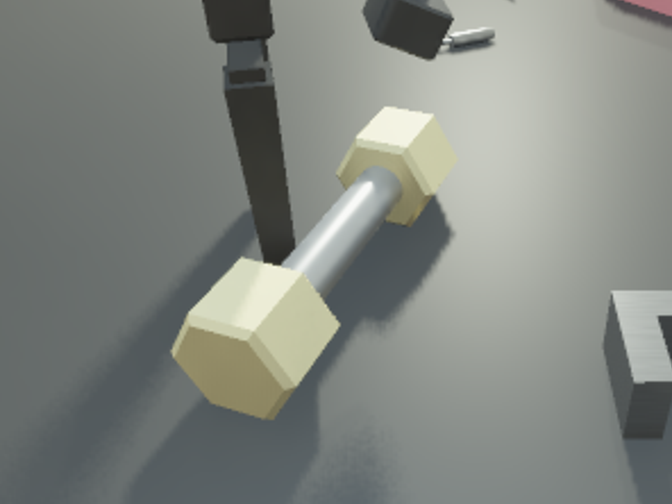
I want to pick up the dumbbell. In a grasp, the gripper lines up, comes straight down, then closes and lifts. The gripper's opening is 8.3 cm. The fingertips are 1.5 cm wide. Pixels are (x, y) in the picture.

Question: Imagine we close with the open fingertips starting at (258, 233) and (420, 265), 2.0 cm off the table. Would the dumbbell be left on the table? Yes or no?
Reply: No
